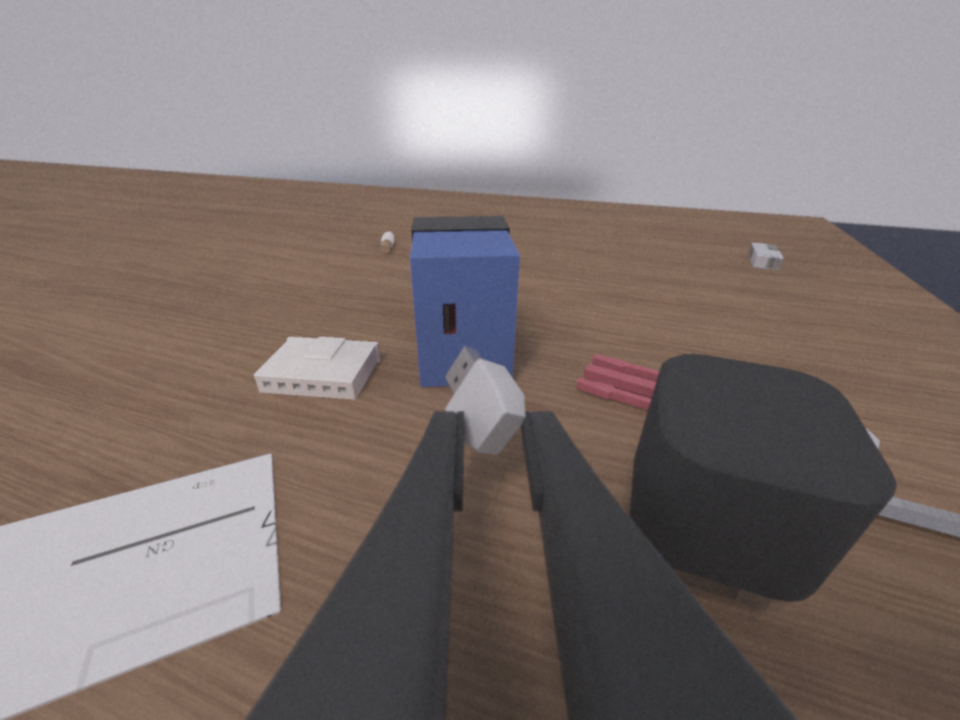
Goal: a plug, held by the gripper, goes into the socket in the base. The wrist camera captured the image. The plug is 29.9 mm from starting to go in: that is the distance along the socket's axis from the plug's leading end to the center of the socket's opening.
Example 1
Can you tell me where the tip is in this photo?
(460, 363)
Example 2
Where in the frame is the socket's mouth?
(449, 319)
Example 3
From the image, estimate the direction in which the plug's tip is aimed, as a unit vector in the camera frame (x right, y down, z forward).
[-0.35, -0.59, 0.73]
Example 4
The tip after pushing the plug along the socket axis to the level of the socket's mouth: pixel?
(456, 319)
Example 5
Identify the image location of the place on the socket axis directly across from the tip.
(452, 363)
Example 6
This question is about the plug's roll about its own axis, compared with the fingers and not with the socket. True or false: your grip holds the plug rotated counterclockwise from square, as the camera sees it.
False
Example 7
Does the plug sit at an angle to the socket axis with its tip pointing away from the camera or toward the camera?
toward
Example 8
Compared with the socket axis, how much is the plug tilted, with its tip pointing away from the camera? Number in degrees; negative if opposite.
-6
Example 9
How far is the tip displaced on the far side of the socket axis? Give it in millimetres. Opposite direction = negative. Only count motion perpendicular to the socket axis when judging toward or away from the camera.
0.1
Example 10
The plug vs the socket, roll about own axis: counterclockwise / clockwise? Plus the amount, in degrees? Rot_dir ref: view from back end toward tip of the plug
32° clockwise
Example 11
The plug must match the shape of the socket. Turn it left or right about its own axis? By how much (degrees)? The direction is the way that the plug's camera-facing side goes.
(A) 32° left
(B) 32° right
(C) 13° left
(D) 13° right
A
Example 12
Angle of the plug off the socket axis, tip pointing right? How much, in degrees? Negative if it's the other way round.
-16
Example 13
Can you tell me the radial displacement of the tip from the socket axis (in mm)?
2.5
